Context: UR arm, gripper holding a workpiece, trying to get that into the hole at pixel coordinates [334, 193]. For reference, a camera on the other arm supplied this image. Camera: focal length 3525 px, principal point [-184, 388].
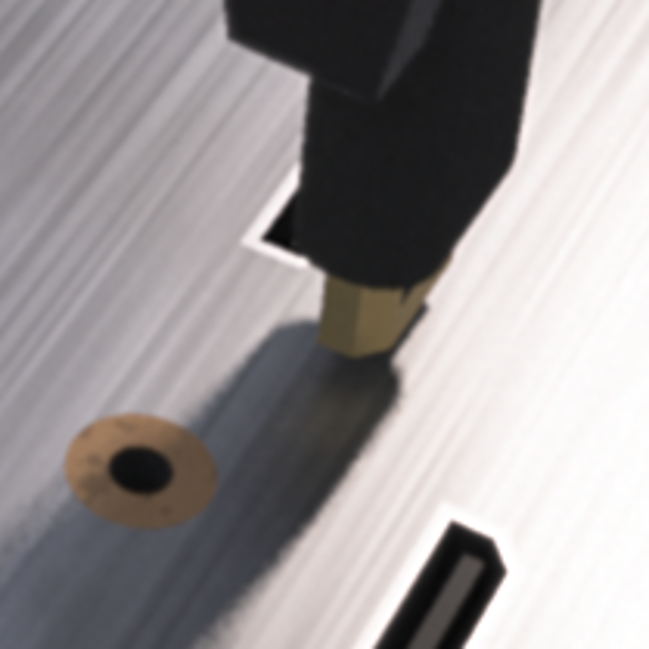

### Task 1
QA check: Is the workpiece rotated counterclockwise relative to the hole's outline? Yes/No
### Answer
No
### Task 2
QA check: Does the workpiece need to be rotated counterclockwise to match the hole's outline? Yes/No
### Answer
Yes
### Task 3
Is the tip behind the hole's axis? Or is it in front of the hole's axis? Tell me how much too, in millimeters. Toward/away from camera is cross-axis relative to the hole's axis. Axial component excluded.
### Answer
10.8 mm in front
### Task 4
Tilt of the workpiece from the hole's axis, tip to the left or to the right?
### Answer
right
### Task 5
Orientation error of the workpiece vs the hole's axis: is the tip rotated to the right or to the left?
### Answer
right
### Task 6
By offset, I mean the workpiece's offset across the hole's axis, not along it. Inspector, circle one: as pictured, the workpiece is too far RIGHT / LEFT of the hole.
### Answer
Right
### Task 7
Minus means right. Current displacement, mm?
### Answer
-5.5 mm
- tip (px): [392, 294]
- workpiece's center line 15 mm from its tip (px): [414, 130]
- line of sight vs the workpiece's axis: 46°
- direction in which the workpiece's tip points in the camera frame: [0.02, 0.69, 0.72]
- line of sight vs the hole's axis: 47°
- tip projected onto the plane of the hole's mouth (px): [386, 315]
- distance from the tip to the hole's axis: 12.1 mm
